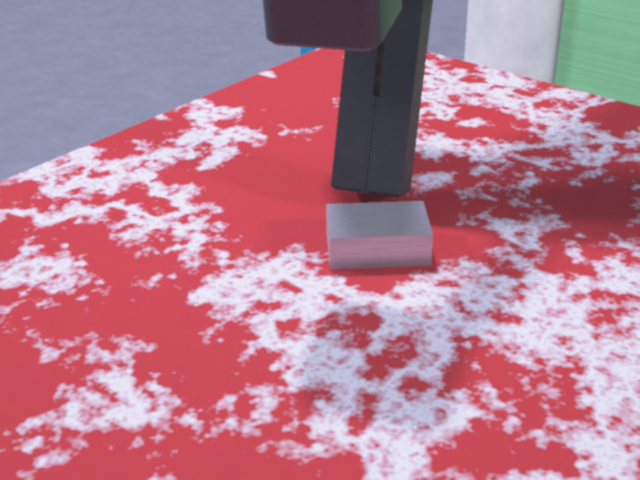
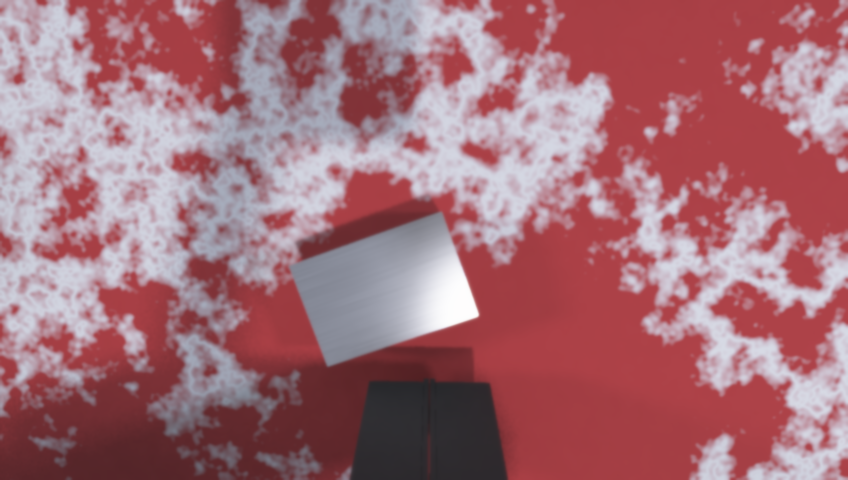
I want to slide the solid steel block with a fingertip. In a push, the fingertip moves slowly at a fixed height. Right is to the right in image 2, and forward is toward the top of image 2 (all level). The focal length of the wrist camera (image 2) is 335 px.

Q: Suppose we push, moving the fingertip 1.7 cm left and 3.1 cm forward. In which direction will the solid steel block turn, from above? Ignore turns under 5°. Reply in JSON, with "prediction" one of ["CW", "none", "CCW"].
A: {"prediction": "CW"}
